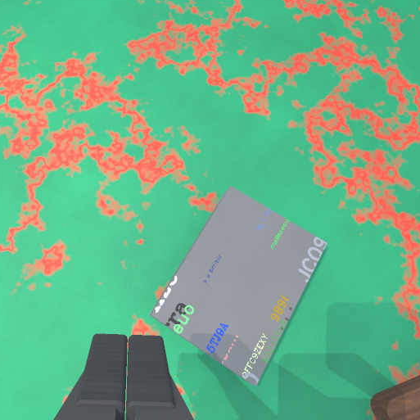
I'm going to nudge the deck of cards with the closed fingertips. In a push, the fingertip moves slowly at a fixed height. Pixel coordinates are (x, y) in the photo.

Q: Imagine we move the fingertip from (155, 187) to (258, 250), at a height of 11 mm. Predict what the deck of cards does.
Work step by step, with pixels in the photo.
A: In the photo, it goes mostly right.
The center of mass is at (237, 279).
The push's line passes above the center of mass.
Pushing right, above the center of mass, turns it clockwise.
Answer: It slides, and turns clockwise by about 40° (seen from above).
